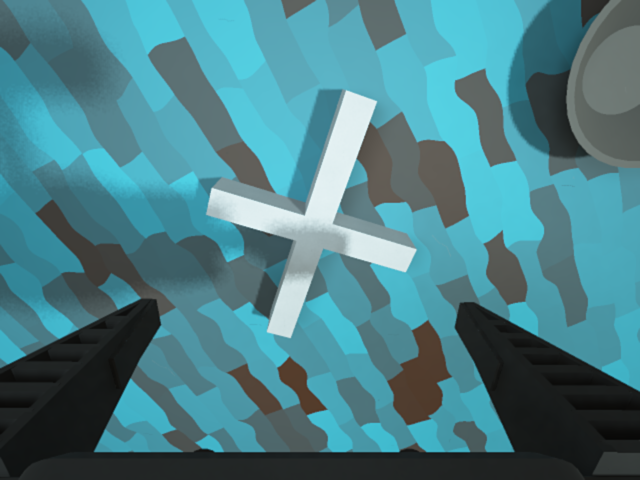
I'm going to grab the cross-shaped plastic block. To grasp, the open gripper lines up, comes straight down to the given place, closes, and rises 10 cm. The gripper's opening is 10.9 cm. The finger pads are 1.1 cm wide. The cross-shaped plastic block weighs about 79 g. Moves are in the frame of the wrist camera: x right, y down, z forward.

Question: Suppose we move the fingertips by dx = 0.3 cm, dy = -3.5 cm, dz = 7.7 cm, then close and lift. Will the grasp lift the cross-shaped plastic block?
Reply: Yes

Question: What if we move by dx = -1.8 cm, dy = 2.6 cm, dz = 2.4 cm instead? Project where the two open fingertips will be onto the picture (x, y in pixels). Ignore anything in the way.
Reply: [142, 360] and [395, 362]

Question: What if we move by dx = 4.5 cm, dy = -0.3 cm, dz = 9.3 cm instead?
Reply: [298, 276] and [471, 279]

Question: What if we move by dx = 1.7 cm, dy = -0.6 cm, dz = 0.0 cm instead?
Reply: [206, 294] and [503, 298]

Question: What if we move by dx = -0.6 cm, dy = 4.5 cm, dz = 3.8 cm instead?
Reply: [183, 390] and [414, 392]

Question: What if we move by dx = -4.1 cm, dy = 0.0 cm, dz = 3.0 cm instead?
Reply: [98, 298] and [342, 301]

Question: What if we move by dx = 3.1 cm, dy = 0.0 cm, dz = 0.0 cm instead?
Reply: [243, 311] and [539, 314]

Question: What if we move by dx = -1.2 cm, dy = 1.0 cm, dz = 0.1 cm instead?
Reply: [127, 337] and [423, 340]

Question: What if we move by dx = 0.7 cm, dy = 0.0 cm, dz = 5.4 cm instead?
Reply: [220, 290] and [430, 293]
